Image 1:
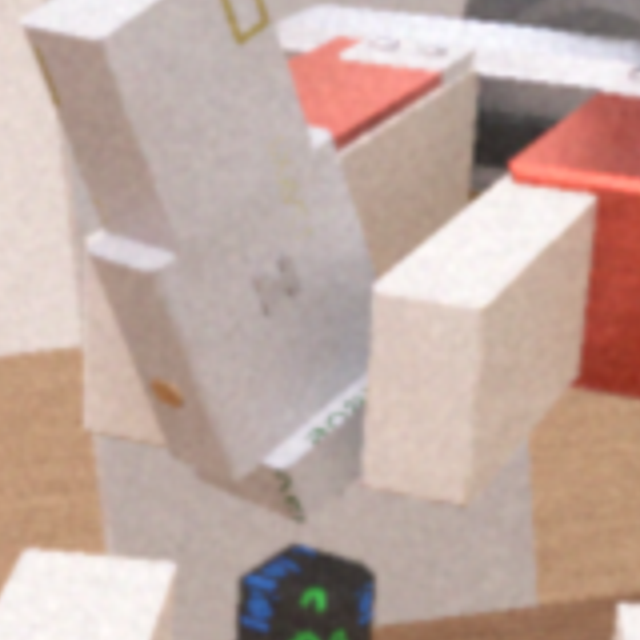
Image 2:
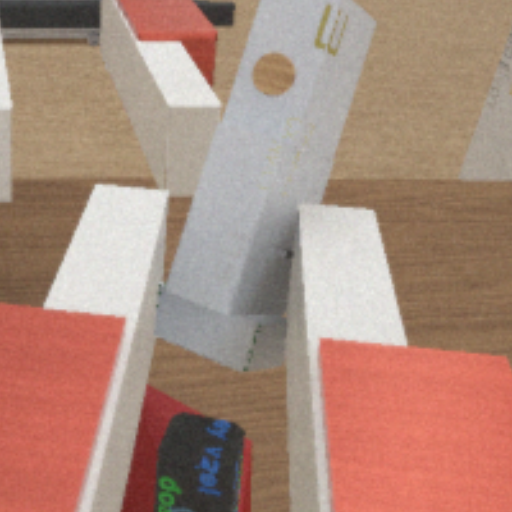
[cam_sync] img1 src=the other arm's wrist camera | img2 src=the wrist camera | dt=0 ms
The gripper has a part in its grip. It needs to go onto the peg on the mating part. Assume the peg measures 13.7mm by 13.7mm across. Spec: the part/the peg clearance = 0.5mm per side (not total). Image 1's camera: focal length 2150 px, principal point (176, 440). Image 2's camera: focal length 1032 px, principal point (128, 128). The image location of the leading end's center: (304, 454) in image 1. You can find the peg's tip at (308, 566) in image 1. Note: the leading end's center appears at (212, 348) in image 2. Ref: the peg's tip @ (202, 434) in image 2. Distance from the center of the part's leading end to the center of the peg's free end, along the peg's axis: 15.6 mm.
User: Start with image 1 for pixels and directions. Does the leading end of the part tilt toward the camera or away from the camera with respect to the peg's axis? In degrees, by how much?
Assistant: 16° away
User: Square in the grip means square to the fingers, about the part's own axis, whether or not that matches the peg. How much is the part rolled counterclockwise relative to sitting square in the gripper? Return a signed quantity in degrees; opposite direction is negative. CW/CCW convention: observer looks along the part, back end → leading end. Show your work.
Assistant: Across its leading end, its midline runs from (247, 502) to (359, 406)
Square in the fingers, that would run from (274, 508) to (333, 402)
So it's rolled about 23° clockwise
=> -23
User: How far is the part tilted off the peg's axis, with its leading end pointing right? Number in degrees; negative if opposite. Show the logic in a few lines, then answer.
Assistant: Leading end at (304, 454)
50 mm back along its center line: (172, 89)
If it were straight, that would be at (332, 32)
The difference has a component of 151.9 px left
At about 9.26 px/mm, that's 151.9 / 9.26 = 16.4 mm
Its back end leans asin(16.4 / 50) = 19° that way, so its leading end points right
=> 19
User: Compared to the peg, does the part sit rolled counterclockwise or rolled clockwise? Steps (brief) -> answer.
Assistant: Across its leading end, its midline runs from (247, 502) to (359, 406)
Matched to the peg, that would run from (266, 507) to (341, 402)
So it's rolled about 17° clockwise
=> Clockwise
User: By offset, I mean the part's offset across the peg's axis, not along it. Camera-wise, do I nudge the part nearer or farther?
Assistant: farther
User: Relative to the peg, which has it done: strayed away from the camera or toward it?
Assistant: toward
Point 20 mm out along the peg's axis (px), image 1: (319, 413)
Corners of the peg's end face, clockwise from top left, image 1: (250, 569), (293, 541), (367, 563), (325, 592)
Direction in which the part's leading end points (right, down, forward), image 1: [0.31, 0.77, 0.55]
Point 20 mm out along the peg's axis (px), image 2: (210, 334)
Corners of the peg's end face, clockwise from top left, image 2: (180, 411), (237, 422), (226, 458), (166, 445)
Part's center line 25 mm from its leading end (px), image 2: (257, 210)
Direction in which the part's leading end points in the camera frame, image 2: [-0.30, 0.95, 0.00]
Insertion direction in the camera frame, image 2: [-0.04, 0.94, 0.34]
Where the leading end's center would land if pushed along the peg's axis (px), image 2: (206, 425)
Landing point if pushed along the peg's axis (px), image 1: (296, 573)
